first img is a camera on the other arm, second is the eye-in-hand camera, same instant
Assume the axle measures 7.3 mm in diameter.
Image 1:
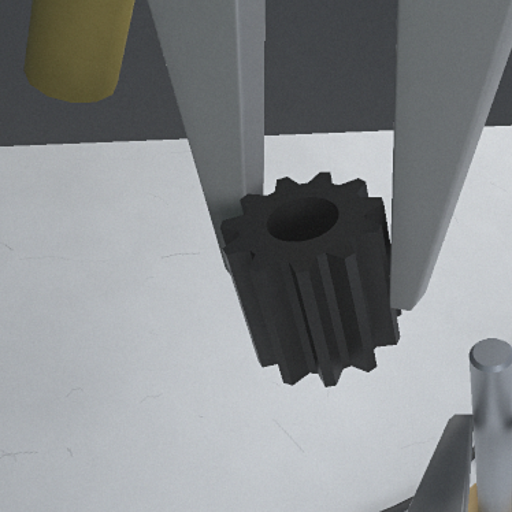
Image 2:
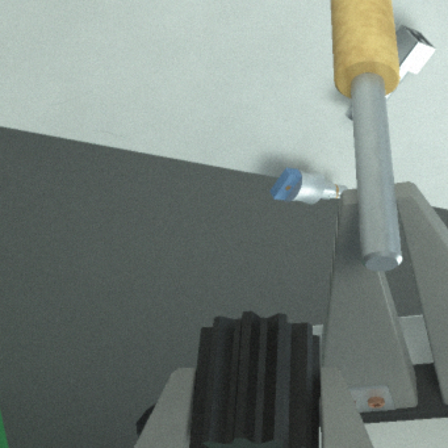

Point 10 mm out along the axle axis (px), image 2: [386, 315]
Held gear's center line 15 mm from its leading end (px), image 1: [311, 254]
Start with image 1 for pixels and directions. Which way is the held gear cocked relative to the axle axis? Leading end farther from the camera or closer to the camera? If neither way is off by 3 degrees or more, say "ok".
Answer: ok
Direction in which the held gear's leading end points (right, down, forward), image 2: [0.03, -0.79, 0.61]
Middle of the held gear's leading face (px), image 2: [260, 336]
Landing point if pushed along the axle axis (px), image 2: [261, 288]
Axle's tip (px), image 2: [381, 263]
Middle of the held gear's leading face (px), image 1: [329, 330]
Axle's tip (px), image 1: [491, 352]
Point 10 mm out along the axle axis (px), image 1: [489, 307]
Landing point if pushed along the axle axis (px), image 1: [338, 372]
